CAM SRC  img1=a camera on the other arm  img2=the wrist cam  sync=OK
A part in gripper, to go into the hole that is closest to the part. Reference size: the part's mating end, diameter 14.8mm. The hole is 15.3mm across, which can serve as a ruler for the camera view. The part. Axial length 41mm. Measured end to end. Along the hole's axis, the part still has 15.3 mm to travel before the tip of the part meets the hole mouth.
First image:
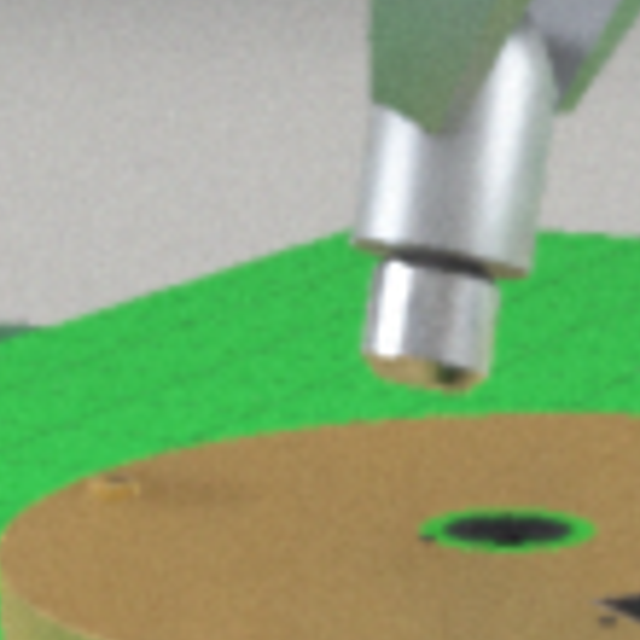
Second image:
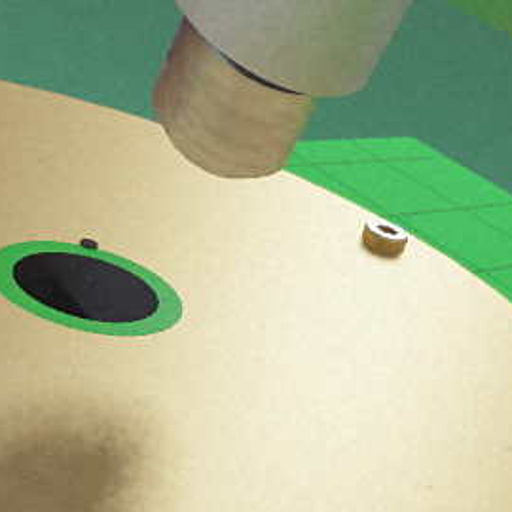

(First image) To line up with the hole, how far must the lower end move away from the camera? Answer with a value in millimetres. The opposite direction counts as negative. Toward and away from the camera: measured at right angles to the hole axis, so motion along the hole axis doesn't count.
-6.0
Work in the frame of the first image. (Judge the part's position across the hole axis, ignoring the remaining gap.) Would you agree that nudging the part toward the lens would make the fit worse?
No
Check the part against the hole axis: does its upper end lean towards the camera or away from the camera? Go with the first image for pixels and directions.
away
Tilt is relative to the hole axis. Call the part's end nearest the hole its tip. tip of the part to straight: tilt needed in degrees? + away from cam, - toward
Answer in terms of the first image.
+15.8°
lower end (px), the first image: (421, 384)
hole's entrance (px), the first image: (508, 529)
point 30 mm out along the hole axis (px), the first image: (507, 260)
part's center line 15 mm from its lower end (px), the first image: (441, 250)
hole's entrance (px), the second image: (86, 286)
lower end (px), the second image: (212, 142)
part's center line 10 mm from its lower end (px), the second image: (253, 55)
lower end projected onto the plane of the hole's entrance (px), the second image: (178, 284)
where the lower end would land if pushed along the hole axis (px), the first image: (424, 517)
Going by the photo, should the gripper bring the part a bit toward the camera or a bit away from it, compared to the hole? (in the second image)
A bit toward the camera, 6.6 mm.
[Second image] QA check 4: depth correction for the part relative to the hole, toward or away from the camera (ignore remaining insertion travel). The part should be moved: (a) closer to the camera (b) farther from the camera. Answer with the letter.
a
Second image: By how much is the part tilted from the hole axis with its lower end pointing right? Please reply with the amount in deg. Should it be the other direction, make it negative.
-10.5
